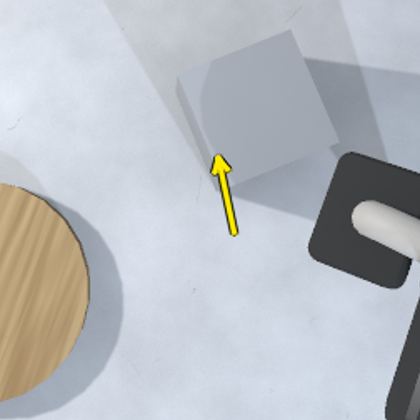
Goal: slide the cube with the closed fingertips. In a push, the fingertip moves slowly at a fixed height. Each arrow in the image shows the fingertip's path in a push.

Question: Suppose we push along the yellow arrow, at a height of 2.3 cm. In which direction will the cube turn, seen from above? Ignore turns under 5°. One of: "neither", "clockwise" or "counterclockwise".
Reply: clockwise
